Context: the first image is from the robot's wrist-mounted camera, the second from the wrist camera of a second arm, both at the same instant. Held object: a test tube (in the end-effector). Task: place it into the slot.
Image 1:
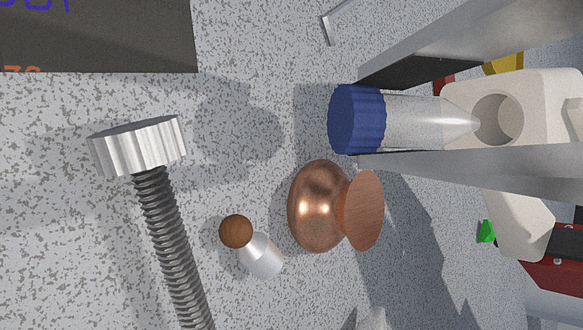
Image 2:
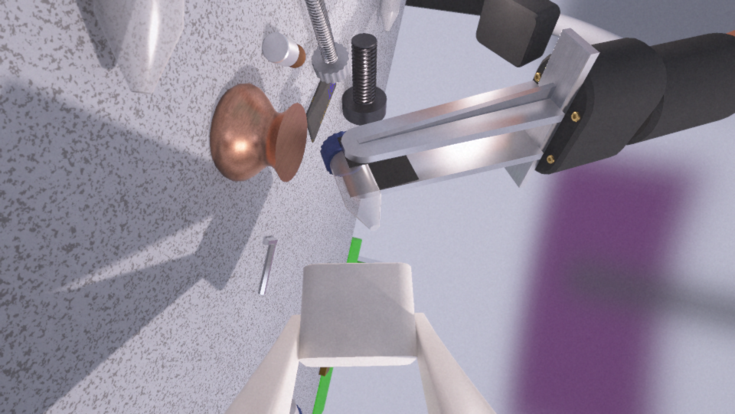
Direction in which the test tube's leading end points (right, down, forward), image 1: [0.96, 0.00, 0.29]
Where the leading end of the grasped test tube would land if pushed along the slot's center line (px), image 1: [507, 119]
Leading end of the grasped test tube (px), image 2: [374, 227]
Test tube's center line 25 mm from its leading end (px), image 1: [419, 122]
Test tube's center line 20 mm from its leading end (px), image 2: [361, 196]
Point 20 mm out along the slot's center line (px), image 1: [464, 124]
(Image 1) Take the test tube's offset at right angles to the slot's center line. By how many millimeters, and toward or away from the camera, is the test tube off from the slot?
6.6 mm toward the camera.
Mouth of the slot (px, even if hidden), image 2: [361, 274]
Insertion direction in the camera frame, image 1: [0.82, -0.15, 0.56]
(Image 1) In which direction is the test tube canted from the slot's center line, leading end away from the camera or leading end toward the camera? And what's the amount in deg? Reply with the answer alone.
Toward, 17°
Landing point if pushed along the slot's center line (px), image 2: [376, 274]
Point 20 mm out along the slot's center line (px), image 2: [361, 234]
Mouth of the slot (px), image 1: [492, 120]
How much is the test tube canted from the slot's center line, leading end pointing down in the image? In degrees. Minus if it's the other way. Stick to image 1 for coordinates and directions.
9
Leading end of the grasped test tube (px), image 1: [475, 124]
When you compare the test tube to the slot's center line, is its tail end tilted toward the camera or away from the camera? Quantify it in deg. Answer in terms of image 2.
Away, 8°
